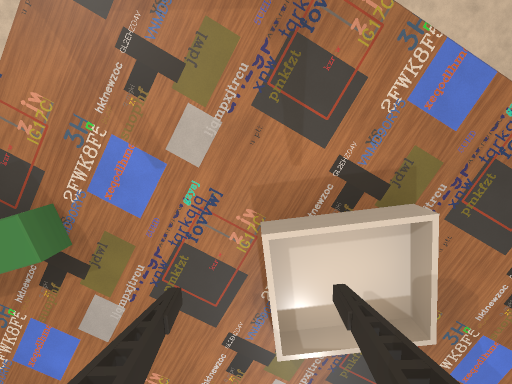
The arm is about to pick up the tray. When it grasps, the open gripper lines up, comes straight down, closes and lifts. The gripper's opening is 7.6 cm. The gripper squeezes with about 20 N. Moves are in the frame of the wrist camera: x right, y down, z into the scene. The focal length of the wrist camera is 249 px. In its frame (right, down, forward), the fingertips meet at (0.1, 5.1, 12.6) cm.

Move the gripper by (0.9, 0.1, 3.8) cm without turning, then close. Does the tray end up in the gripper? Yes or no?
Yes
